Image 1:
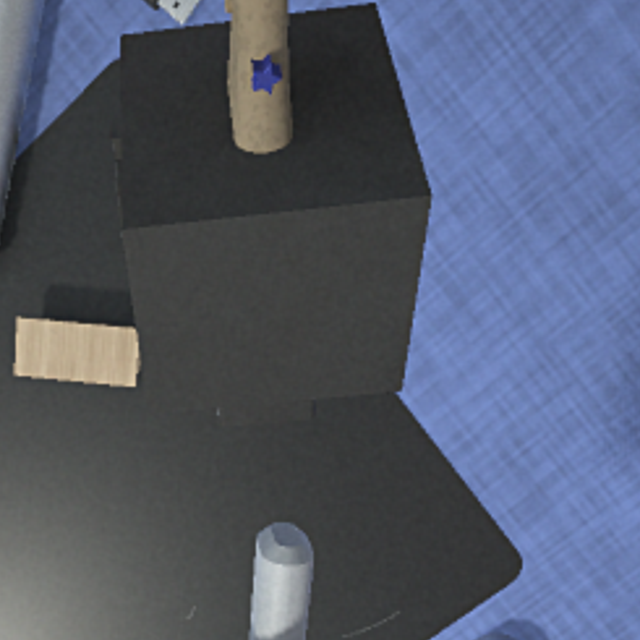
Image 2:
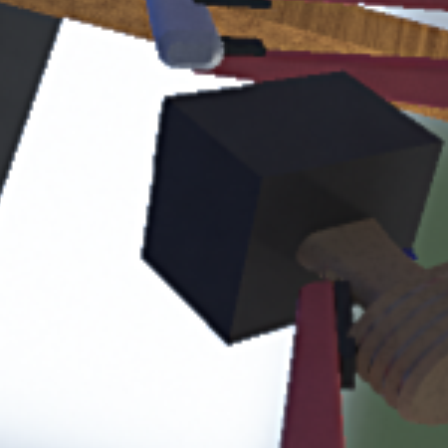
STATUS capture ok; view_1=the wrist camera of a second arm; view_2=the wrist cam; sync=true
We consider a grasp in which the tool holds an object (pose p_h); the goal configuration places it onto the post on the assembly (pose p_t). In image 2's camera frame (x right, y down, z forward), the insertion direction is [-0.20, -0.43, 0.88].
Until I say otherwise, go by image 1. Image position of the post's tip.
[285, 534]

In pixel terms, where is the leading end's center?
[261, 376]

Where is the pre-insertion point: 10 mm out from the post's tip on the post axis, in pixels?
[292, 463]

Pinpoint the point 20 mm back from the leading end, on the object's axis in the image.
[260, 236]

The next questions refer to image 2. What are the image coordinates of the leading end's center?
[199, 124]

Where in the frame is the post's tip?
[191, 53]

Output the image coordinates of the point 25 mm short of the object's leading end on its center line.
[298, 207]

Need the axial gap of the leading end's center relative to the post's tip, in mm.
21.1

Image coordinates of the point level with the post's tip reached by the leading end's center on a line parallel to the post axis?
[187, 79]

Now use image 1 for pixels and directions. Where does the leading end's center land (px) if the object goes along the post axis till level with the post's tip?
[250, 533]

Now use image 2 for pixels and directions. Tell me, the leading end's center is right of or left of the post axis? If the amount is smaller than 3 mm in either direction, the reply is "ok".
ok

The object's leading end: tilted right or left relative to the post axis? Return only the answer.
left

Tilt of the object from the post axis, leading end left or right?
left

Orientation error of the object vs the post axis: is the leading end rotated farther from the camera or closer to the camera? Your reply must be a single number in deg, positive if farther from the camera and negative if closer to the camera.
-17

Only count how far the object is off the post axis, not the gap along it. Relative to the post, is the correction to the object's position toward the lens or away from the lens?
Toward the lens

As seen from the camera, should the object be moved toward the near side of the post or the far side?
near
